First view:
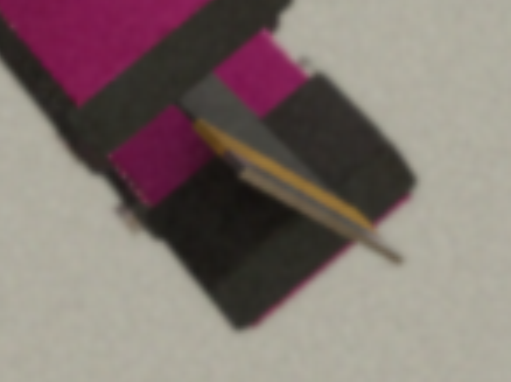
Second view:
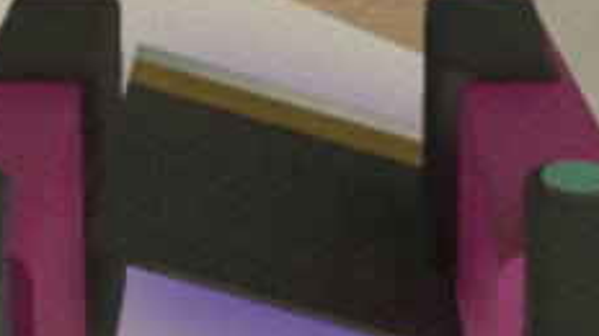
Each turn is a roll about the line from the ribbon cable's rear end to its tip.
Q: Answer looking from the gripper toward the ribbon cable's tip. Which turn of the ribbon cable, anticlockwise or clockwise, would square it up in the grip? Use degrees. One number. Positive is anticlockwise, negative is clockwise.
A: +17
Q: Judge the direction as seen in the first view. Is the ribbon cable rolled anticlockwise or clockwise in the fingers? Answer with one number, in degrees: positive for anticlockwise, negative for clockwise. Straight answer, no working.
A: +17
